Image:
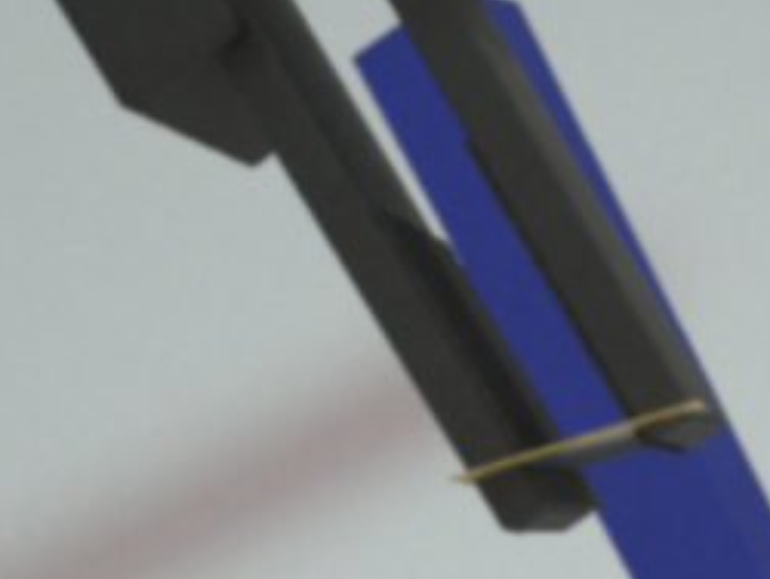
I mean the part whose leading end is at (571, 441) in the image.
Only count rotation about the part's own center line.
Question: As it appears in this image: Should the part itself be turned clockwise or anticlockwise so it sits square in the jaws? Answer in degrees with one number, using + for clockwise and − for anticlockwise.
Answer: -15

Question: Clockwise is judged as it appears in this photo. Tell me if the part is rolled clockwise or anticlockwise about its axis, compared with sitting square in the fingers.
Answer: clockwise

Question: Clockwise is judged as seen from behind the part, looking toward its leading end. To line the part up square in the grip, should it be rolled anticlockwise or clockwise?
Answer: clockwise
